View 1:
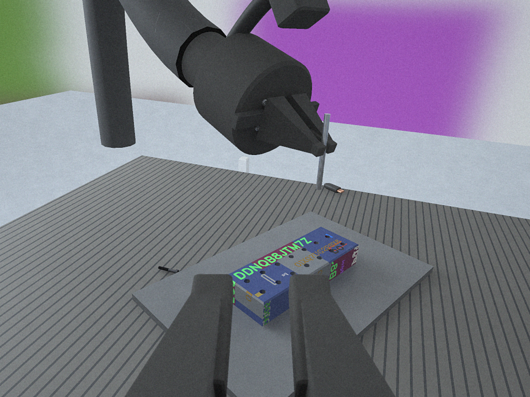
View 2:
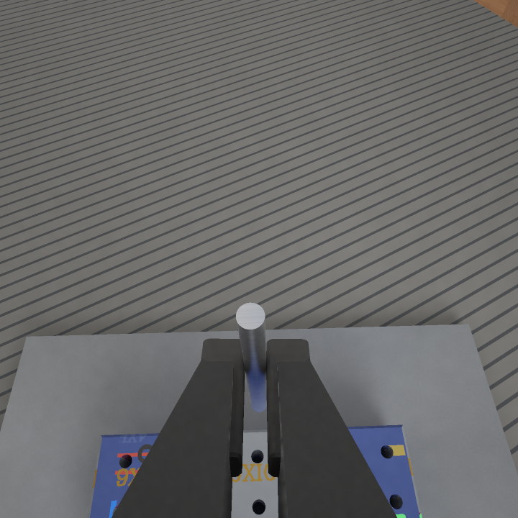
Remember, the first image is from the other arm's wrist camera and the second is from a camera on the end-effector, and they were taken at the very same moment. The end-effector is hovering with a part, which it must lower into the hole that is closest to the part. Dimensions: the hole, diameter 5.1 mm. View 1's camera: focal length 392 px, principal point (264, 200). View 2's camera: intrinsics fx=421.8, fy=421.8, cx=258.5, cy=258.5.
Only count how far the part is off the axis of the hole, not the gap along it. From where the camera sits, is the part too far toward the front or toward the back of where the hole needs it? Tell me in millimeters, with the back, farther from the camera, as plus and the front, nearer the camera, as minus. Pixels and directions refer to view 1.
-2 mm

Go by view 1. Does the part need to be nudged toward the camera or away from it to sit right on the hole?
Away from it

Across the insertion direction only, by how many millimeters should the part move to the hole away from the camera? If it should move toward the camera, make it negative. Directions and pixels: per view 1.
+2 mm

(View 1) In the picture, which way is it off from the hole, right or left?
right

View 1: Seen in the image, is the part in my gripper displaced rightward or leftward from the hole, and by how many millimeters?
Rightward, 3 mm

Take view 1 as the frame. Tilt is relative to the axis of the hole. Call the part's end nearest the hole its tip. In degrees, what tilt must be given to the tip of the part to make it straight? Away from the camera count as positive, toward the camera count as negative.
+2°

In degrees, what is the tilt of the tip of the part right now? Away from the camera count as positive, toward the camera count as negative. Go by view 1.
-2°

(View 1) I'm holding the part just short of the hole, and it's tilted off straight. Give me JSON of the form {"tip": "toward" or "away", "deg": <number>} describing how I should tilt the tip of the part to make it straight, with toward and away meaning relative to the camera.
{"tip": "away", "deg": 2}
